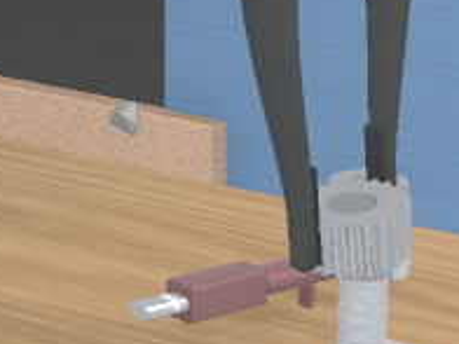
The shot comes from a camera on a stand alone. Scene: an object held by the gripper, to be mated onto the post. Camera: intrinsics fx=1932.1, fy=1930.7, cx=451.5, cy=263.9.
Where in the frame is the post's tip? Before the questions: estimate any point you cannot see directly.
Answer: (364, 274)
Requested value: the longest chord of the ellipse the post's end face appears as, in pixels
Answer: 49
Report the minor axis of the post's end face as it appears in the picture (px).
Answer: 16
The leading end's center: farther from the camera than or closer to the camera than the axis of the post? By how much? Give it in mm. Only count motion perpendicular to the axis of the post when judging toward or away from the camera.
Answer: 0.7 mm farther
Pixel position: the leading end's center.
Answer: (356, 251)
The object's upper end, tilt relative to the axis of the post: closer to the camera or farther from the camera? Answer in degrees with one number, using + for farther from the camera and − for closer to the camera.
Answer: -9
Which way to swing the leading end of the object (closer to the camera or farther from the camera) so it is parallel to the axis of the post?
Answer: closer
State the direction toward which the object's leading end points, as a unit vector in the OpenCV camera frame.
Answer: [0.05, 0.89, 0.46]
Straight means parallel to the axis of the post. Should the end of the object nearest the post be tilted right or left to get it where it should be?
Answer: left
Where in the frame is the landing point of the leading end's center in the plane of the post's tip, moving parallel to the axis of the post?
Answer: (355, 273)
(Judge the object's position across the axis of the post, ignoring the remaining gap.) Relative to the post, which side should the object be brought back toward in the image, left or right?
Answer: Right
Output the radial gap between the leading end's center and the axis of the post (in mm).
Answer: 2.6
